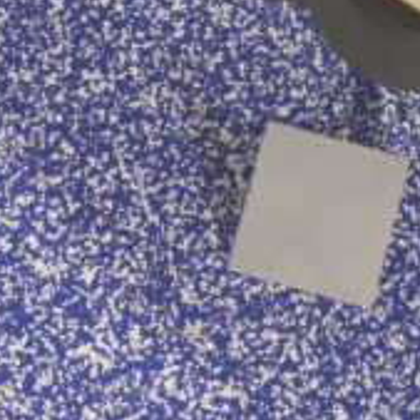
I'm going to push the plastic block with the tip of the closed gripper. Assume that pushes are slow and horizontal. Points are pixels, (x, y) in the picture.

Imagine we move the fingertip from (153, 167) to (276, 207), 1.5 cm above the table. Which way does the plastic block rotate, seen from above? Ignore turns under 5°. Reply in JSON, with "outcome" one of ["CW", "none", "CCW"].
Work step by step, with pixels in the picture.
In the picture, it goes mostly right.
The center of mass is at (314, 216).
The push's line passes through the center of mass.
Pushing right, through the center of mass, slides it with almost no turn.
Answer: {"outcome": "none"}
